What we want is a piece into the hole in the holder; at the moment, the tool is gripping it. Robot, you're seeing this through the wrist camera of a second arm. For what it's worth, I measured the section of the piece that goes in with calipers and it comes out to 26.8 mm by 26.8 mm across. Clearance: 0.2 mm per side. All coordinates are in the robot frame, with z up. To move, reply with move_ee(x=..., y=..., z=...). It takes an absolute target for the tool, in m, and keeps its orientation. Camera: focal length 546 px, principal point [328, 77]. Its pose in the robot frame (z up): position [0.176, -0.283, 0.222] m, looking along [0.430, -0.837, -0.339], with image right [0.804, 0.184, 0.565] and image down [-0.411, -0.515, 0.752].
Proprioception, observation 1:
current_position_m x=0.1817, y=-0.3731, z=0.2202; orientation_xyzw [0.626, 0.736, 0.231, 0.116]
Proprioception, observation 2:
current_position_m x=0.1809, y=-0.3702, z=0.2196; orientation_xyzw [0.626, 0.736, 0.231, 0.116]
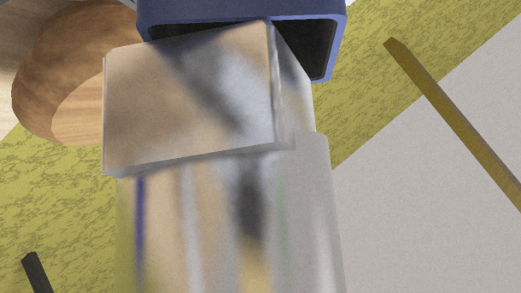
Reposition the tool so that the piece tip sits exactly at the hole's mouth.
move_ee(x=0.1857, y=-0.3690, z=0.2214)
